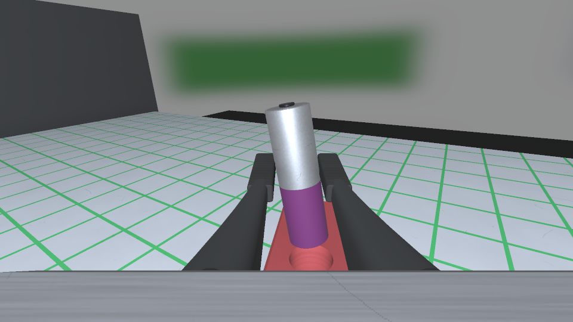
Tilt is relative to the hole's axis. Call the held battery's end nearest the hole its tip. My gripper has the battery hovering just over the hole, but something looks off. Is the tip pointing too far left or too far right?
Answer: Too far right.

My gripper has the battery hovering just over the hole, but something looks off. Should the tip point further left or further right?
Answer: Further left.

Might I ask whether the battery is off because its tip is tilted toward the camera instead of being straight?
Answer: Yes

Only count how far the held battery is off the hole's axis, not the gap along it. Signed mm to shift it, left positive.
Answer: -1.2 mm

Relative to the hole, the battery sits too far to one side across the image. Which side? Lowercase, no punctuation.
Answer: left

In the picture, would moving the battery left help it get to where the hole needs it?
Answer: No

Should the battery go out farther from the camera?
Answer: No
